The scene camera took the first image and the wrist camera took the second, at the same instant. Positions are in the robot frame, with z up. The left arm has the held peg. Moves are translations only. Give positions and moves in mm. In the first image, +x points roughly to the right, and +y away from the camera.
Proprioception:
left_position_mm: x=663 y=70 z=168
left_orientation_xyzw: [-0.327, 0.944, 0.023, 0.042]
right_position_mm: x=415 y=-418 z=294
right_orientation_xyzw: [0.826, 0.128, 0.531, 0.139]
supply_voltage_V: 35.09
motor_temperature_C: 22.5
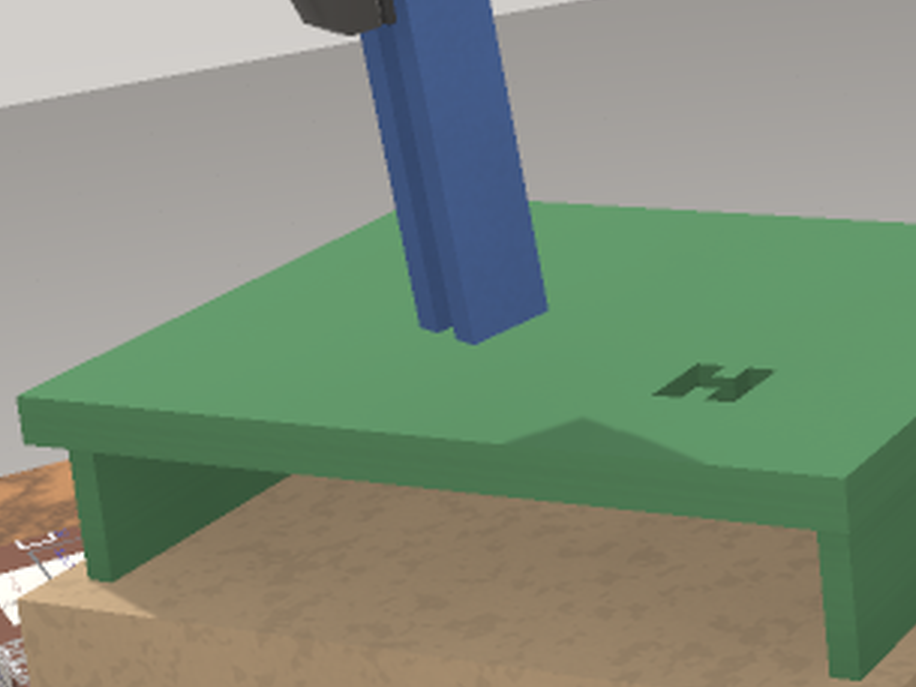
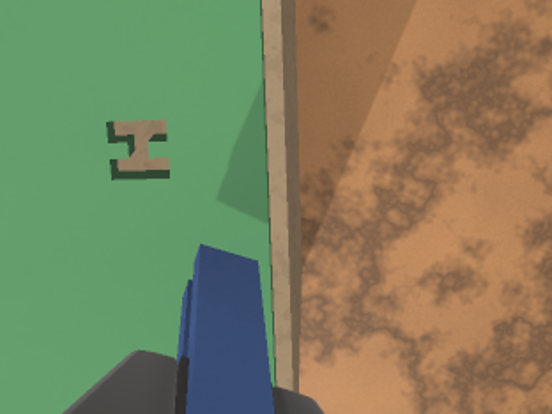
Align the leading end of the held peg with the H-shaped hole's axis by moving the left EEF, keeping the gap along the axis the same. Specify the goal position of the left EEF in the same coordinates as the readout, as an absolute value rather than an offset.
x=683 y=72 z=168
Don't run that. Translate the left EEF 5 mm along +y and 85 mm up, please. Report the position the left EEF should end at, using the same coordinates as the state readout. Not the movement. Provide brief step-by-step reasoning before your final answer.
Now at x=663 y=70 z=168
Move by x=0 y=5 z=85
x: 663 + 0 = 663
y: 70 + 5 = 75
z: 168 + 85 = 253
So: x=663 y=75 z=253
